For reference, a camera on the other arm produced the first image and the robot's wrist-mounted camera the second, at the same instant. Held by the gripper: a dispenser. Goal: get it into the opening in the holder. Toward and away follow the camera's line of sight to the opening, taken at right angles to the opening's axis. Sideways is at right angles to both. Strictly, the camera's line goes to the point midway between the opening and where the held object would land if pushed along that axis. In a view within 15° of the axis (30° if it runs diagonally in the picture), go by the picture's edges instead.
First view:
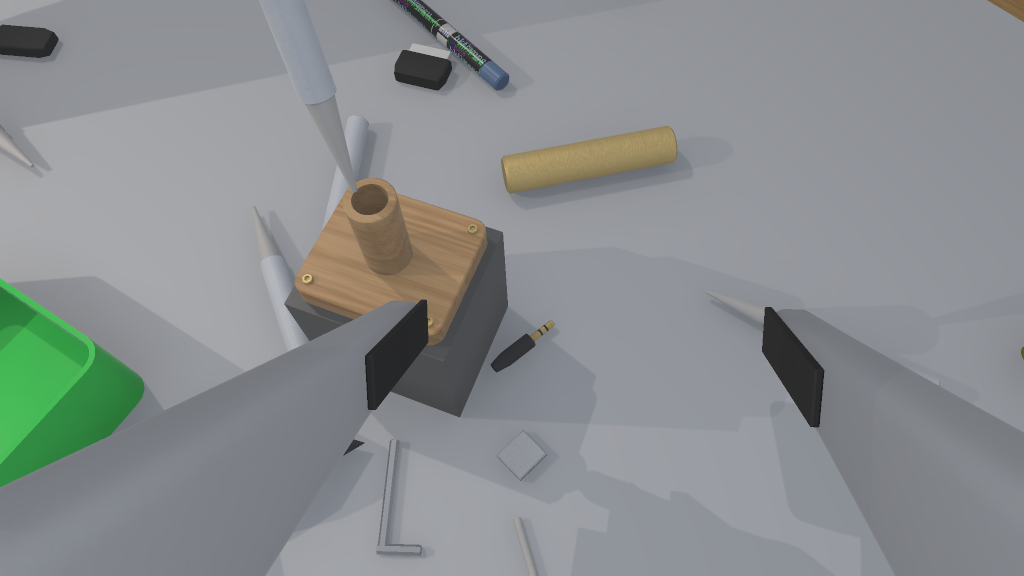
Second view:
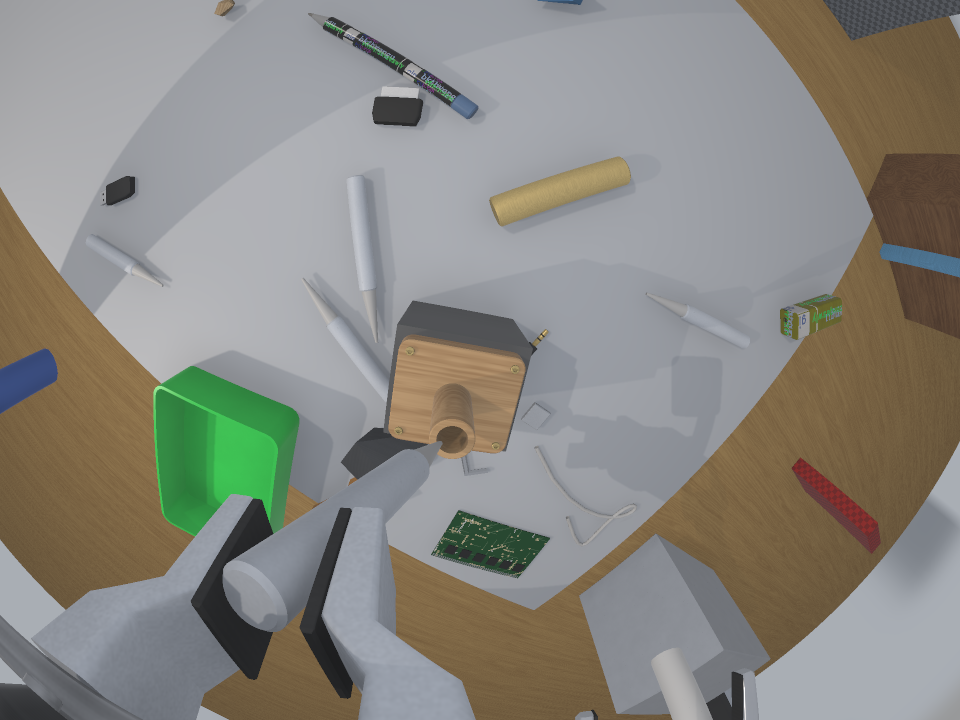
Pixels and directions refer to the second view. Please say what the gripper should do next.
Tilt the dispenser's tail end 12.7 deg right and 17.6 deg farther from the camera, pivoting on its tip. Move the dispenser 5 mm right. Then push it straight in.
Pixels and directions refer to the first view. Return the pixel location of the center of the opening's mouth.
(369, 199)
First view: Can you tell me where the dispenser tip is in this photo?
(354, 190)
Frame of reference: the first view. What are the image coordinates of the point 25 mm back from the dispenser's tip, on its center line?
(330, 127)
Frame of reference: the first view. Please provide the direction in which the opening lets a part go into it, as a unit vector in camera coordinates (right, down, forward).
[0.01, 0.46, 0.89]
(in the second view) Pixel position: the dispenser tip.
(440, 443)
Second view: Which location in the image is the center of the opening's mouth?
(452, 440)
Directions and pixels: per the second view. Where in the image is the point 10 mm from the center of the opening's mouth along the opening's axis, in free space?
(452, 453)
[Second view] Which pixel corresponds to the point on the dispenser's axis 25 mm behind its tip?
(421, 458)
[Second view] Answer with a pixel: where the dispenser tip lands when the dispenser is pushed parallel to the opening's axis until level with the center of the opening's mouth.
(440, 439)
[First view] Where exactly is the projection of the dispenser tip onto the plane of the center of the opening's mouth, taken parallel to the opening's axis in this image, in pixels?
(356, 196)
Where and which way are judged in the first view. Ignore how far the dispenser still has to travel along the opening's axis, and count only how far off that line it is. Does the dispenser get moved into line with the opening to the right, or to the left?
right
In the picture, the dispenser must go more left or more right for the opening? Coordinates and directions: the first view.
More right
